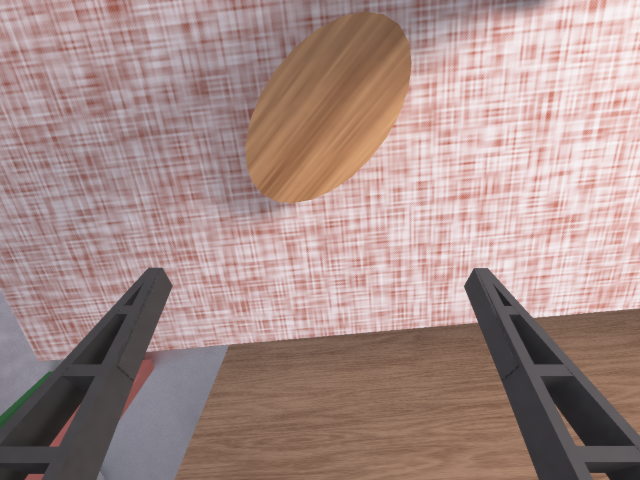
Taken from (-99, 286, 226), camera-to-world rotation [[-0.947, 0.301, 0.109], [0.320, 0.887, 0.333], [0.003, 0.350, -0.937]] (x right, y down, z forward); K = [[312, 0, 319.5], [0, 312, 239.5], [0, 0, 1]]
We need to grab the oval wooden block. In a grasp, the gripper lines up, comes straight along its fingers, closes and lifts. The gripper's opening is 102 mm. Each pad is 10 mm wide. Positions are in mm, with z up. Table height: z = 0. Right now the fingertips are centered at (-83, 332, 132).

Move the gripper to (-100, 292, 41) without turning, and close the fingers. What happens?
The fingers miss it, and close on air.

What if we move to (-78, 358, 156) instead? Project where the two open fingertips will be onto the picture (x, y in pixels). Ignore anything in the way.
(158, 393) and (504, 393)

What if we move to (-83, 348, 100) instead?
(216, 273) and (442, 273)
